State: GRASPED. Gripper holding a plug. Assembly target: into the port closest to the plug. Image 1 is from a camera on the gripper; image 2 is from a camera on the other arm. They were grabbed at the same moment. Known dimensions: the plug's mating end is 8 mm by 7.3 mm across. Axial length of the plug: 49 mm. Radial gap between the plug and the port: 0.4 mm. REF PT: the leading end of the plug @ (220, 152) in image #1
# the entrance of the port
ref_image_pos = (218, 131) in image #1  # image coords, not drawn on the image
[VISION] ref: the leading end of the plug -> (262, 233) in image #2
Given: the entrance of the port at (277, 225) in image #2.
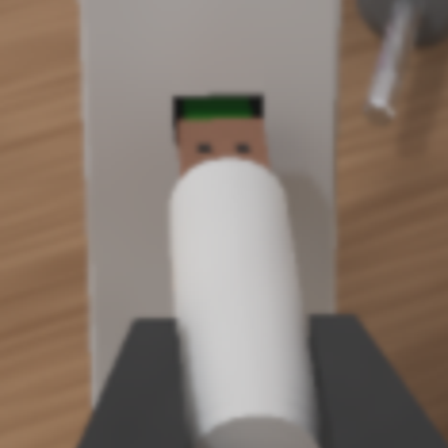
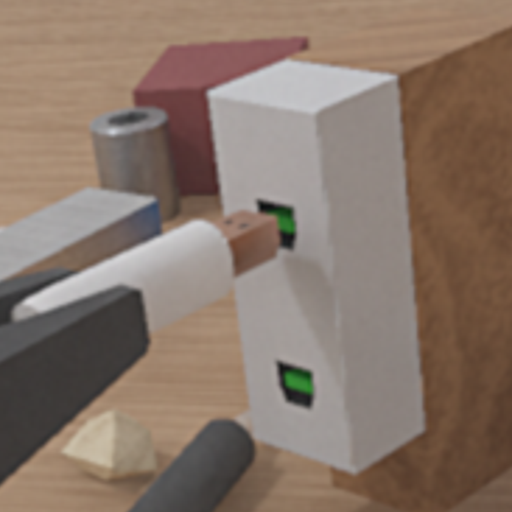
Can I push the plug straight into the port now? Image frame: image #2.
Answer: Yes. It's lined up and straight, so push it straight in.
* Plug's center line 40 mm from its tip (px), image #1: (248, 411)
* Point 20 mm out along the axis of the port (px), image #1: (230, 243)
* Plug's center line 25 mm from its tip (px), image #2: (152, 286)
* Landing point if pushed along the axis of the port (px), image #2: (277, 226)
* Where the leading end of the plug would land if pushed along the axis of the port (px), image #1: (218, 133)
